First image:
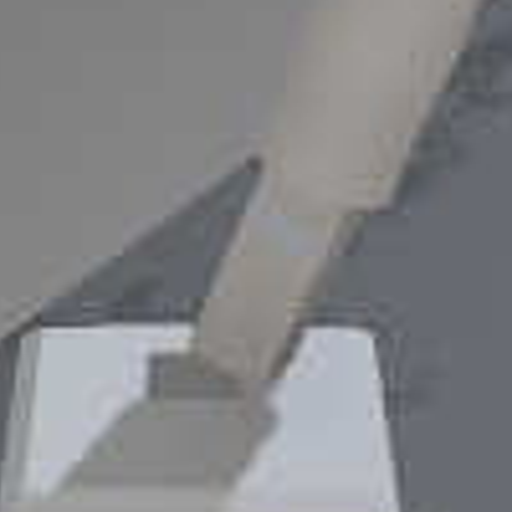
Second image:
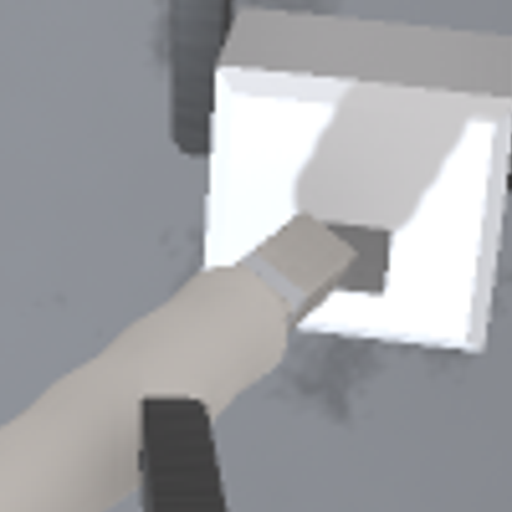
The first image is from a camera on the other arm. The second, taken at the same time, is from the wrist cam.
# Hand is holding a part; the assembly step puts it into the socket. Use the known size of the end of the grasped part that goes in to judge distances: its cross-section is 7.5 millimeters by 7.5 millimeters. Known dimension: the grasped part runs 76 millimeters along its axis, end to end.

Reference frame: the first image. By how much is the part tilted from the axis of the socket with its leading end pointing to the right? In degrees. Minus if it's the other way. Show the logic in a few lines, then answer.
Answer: Leading end at [239, 355]
30 mm back along its center line: [380, 43]
If it were straight, that would be at [243, 20]
The difference has a component of 138.1 px to the right
At about 12.93 px/mm, that's 138.1 / 12.93 = 10.7 mm
Its back end leans asin(10.7 / 30) = 21° that way, so its leading end points to the left
Answer: -21
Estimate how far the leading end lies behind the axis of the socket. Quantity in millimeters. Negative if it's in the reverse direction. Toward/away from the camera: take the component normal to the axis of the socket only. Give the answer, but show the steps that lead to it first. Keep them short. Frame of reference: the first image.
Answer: The first image: leading end at [239, 355], socket at [192, 373]
The second image: leading end at [315, 254], socket at [352, 259]
Let g be the gap along the axis, d the offset away from the first image's camera, and s the offset to the right in the first image
s ≈ 3.9 mm
In the first image it looks 1.5 mm out along the axis: 0.85 g + 0.52 d - 0.01 s = 1.5
In the second image it looks 0.2 mm out along the axis: 0.43 g + 0.9 d + 0.05 s = 0.2
Solving: g = 2.6 mm, d = -1.2 mm
Answer: -1.2
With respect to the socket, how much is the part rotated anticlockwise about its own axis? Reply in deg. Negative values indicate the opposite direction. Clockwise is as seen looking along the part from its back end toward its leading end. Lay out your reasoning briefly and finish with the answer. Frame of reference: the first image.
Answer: Across its leading end, its midline runs from [201, 333] to [277, 377]
Matched to the socket, that would run from [197, 341] to [280, 369]
So it's rolled about 25° clockwise
Answer: -25
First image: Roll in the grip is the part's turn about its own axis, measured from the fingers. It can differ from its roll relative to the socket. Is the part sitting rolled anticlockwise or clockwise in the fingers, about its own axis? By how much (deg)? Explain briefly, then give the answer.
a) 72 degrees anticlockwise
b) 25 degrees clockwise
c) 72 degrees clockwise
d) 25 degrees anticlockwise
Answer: Across its leading end, its midline runs from [201, 333] to [277, 377]
Square in the fingers, that would run from [197, 341] to [280, 369]
So it's rolled about 25° clockwise
Answer: b
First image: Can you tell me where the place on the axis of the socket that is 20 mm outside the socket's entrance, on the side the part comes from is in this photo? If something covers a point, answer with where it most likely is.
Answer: [192, 160]
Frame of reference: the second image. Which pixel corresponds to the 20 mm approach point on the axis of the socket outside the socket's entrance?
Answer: [336, 346]
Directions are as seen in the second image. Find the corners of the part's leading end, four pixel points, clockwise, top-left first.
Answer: [303, 207], [359, 252], [326, 301], [272, 257]
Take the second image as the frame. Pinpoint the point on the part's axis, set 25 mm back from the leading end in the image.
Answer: [200, 350]
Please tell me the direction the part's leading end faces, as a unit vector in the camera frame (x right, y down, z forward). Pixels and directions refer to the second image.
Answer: [0.58, -0.38, 0.71]
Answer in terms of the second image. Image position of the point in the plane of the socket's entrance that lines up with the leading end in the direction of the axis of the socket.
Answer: [317, 244]
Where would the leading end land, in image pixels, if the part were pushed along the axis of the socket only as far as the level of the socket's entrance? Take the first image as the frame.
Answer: [239, 381]
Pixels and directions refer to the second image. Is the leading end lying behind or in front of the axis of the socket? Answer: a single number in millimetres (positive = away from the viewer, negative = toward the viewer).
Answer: -0.9
